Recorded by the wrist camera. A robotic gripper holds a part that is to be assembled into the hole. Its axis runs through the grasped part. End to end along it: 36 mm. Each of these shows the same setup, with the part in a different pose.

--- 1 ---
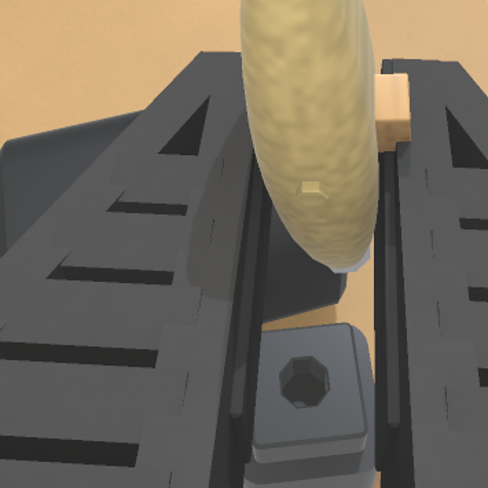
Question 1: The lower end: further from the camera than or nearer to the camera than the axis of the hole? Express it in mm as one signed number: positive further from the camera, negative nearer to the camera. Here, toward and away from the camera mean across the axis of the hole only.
2
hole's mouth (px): (304, 381)
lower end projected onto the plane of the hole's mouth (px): (335, 364)
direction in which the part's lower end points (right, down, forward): [0.13, 0.64, 0.76]

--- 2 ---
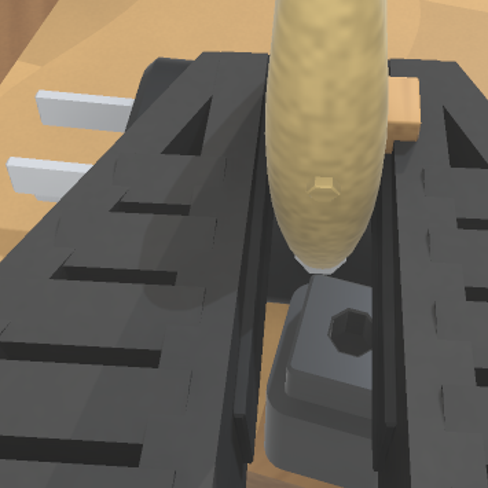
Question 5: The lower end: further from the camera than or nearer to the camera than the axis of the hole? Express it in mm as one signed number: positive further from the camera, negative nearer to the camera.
-6
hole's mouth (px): (353, 332)
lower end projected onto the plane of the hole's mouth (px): (306, 382)
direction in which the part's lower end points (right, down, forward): [0.01, 0.65, 0.76]

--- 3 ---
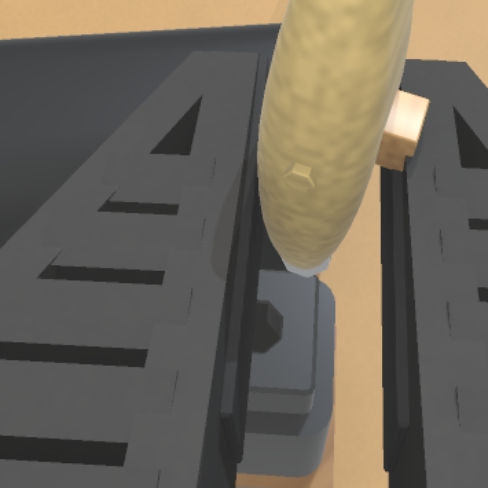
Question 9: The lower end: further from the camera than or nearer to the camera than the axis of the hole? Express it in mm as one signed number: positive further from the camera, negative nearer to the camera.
0
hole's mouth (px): (255, 326)
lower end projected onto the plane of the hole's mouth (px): (298, 330)
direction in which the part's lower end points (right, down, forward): [-0.07, 0.66, 0.74]

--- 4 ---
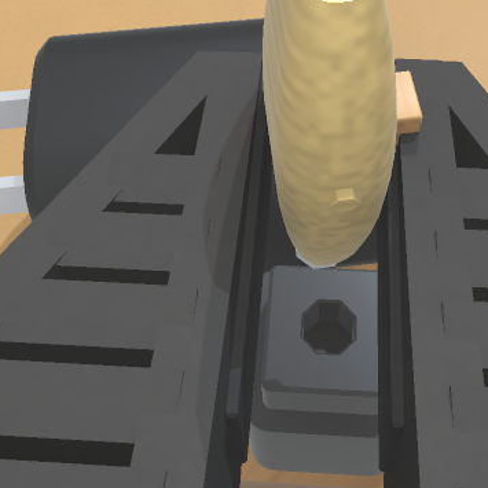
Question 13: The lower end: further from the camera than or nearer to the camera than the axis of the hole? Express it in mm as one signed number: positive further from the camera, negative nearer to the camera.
2
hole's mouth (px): (328, 326)
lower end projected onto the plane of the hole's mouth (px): (317, 308)
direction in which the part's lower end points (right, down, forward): [0.01, 0.61, 0.79]

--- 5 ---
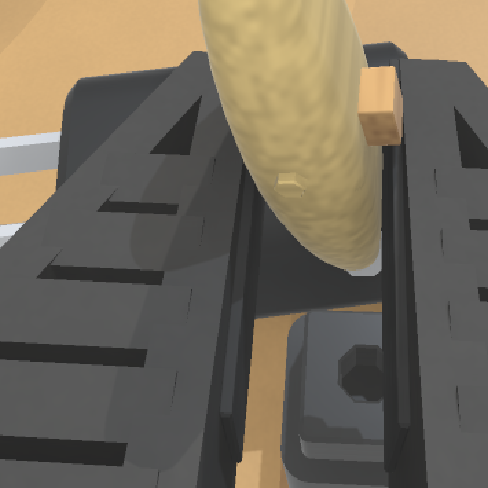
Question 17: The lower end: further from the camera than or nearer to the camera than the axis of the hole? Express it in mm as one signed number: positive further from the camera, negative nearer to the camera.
4
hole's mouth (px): (366, 373)
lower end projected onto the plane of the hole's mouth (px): (365, 329)
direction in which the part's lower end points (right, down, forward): [0.24, 0.66, 0.71]

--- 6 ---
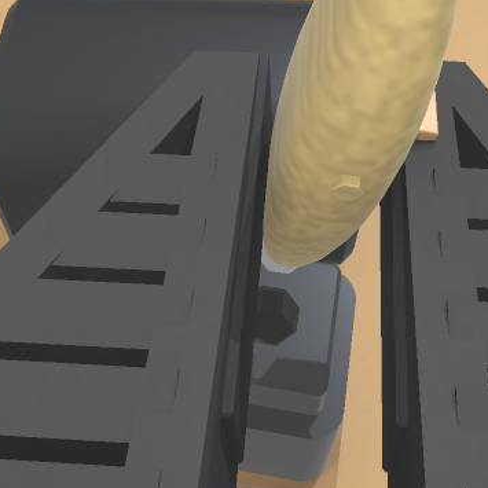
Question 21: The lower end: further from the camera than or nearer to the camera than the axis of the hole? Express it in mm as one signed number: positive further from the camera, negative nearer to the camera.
1
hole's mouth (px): (269, 315)
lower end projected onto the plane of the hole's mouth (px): (273, 299)
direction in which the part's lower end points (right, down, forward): [-0.21, 0.64, 0.74]

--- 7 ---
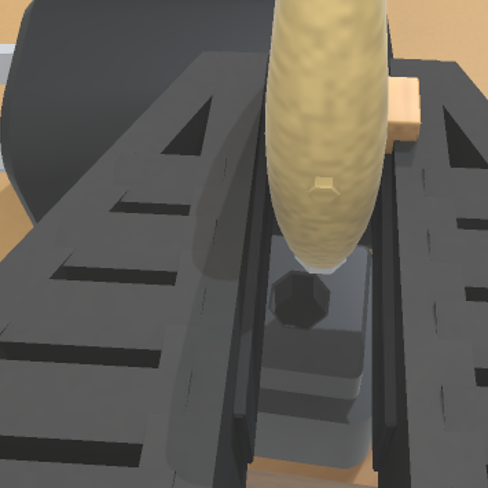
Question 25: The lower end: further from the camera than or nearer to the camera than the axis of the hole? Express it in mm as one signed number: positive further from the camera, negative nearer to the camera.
1
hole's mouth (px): (299, 299)
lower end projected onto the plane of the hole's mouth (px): (319, 288)
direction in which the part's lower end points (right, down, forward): [0.01, 0.65, 0.76]

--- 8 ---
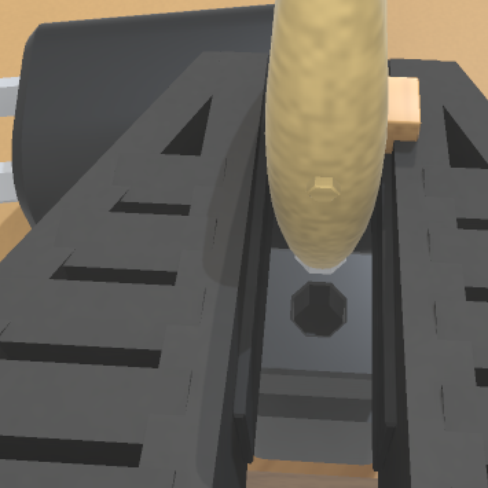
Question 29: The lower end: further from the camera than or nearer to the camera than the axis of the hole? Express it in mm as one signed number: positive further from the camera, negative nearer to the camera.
0
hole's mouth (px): (318, 308)
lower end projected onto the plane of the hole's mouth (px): (318, 308)
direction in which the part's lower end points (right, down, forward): [0.01, 0.65, 0.76]
